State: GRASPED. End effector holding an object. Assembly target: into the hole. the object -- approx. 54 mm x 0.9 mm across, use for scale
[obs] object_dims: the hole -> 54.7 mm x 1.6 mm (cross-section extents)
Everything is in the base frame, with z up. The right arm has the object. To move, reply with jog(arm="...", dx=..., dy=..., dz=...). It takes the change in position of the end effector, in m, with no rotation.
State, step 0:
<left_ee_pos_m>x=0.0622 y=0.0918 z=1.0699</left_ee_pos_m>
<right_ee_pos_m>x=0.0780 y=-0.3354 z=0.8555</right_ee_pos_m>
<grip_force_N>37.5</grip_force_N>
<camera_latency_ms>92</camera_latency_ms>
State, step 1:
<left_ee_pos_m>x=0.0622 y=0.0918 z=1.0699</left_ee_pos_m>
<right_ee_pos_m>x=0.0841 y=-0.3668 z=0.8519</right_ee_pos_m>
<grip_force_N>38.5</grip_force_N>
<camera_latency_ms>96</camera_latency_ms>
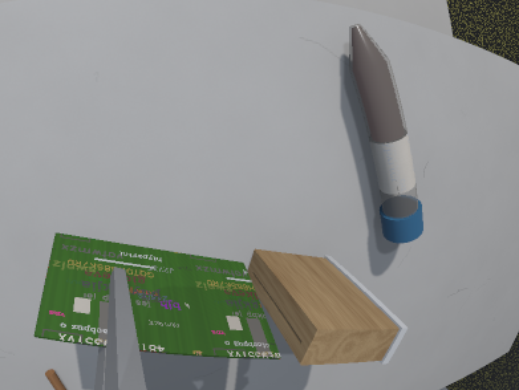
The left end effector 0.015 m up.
jog(arm="left", dx=0.0000, dy=0.0000, dz=0.0150)
